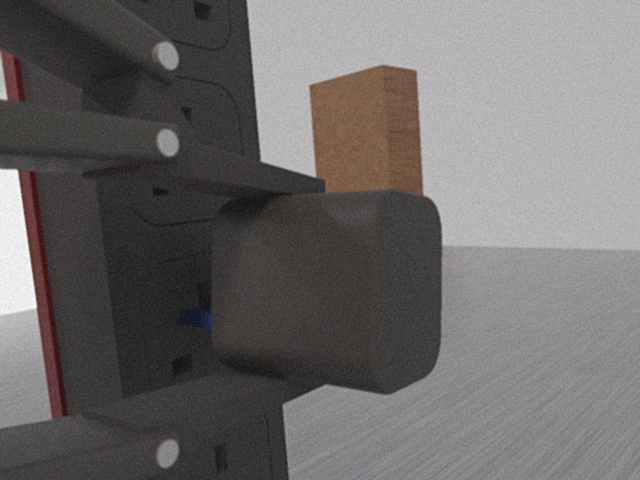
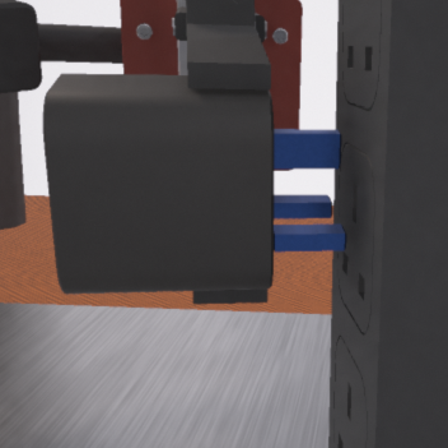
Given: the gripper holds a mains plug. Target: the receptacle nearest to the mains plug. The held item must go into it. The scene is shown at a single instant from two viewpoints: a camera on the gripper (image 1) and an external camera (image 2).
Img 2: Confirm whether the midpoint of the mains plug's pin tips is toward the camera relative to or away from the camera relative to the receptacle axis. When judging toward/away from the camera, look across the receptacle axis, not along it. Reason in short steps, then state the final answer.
Img 2: tip at [339, 181], receptacle at [354, 234]
Img 1: tip at [215, 279], receptacle at [207, 322]
Let g be the gap along the axis, d the offset away from img 2's camera, and s the offset downward in img 2
s ≈ -12.3 mm
In img 2 it looks 3.3 mm out along the axis: 0.98 g + 0.18 d + 0.01 s = 3.3
In img 1 it looks 0.8 mm out along the axis: 0.71 g - 0.62 d + 0.33 s = 0.8
Solving: g = 4.1 mm, d = -3.2 mm
Final answer: toward

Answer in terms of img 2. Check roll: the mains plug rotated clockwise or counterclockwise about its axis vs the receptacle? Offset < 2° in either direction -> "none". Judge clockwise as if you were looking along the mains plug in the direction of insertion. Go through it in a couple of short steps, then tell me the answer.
Across its tip, its midline runs from [337, 229] to [340, 131]
Matched to the receptacle, that would run from [338, 231] to [339, 130]
So it's rolled about 8° clockwise
Final answer: clockwise

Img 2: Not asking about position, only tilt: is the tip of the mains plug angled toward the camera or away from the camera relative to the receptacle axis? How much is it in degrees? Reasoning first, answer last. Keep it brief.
If it were straight, the mains plug would be seen about 81° from end-on
It's seen about 81° from end-on
Its tail end leans 81 - 81 = 0°
Final answer: 0°

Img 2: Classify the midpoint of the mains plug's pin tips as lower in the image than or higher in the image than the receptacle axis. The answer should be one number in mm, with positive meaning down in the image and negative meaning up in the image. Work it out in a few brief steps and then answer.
Tip at [339, 181], receptacle at [354, 234]
Gap along the axis ≈ 4.0 mm
Pushed straight in, it lands at [356, 181]
Its miss has a component of 53.4 px up in the image
Scale that way ≈ 4.34 px/mm
Offset = 53.4 / 4.34 = 12.3 mm
Final answer: -12.3
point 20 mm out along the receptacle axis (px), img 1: [260, 327]
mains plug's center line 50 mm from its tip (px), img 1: [369, 287]
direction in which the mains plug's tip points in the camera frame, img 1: [-0.83, -0.01, 0.56]
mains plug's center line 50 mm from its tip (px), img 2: [113, 182]
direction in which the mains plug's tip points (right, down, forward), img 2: [0.99, -0.03, 0.17]
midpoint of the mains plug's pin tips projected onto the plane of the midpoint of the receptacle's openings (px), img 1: [205, 278]
